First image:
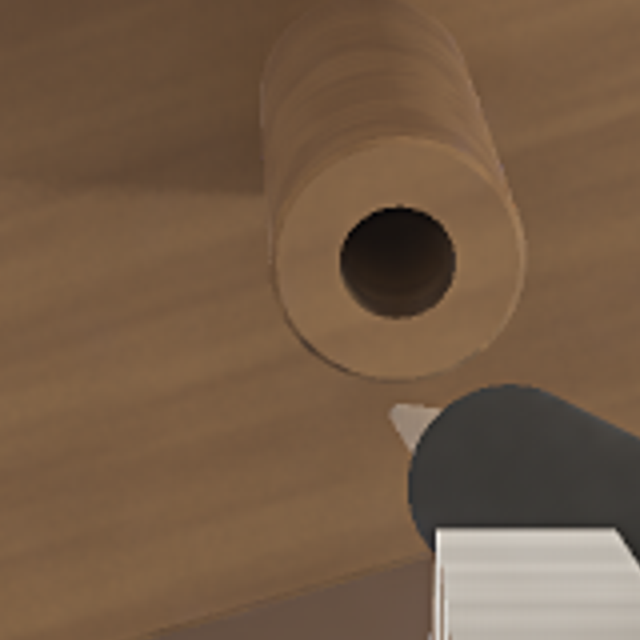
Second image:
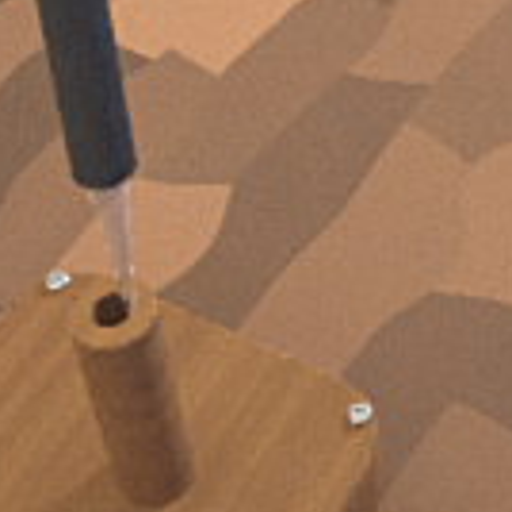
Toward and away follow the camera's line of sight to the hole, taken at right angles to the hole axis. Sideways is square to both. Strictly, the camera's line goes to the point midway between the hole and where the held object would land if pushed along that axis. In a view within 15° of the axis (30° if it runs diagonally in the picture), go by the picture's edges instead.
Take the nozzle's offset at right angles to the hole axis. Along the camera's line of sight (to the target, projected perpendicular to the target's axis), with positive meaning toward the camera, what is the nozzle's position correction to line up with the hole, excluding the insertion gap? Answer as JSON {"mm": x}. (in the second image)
{"mm": -6.2}

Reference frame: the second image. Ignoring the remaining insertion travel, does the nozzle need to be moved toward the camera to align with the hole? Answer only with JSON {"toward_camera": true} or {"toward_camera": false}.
{"toward_camera": false}

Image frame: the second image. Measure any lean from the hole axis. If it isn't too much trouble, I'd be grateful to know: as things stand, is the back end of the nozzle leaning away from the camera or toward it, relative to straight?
Away

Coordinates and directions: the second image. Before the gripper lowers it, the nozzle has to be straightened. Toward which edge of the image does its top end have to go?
Left

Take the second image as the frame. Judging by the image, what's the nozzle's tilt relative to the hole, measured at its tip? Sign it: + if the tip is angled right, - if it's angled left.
-3°

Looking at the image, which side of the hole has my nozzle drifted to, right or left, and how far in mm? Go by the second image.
Right, 2.8 mm

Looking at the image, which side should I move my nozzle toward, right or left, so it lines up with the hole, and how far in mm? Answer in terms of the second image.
Left, 2.8 mm
